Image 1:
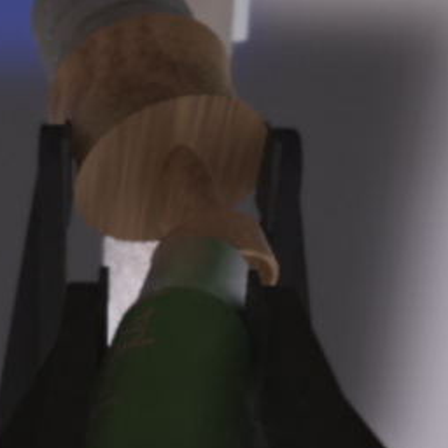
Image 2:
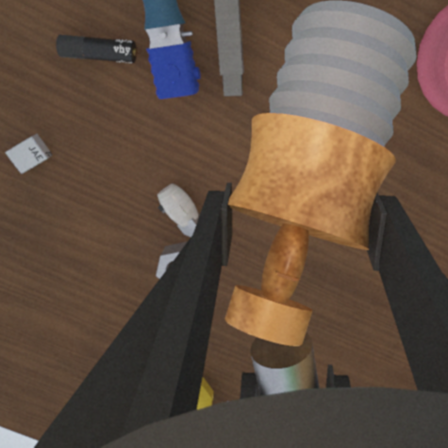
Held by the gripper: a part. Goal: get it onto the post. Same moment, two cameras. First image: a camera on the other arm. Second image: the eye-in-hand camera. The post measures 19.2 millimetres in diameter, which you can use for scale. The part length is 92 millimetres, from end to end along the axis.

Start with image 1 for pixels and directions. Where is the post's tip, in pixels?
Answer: (199, 284)

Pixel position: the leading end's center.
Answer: (222, 289)

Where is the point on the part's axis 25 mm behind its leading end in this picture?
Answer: (183, 197)

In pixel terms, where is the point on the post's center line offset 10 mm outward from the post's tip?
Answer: (204, 264)

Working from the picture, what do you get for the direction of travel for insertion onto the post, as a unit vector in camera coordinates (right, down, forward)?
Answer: [-0.18, 0.42, -0.89]

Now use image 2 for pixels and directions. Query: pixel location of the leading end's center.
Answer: (263, 331)

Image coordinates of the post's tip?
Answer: (281, 346)

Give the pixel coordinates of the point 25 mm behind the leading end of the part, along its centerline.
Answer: (289, 248)

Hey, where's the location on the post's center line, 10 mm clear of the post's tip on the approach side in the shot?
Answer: (276, 320)

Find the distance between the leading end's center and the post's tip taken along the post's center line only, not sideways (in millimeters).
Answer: 10.8 mm

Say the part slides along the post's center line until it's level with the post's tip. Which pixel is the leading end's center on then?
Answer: (269, 359)

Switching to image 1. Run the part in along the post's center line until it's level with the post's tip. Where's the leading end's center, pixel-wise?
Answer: (217, 313)

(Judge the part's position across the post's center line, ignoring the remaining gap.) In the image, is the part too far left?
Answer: No

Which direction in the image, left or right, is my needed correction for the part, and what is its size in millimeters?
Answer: Left, 4.4 mm

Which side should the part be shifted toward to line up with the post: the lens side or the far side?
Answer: the lens side

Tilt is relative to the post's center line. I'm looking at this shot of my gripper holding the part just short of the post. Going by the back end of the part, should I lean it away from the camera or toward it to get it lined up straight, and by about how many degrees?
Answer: Away from the camera, 28°

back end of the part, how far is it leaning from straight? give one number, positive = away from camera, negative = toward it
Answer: -28°

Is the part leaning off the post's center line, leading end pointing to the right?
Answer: yes

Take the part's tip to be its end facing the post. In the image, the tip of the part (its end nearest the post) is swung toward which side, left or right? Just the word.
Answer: right
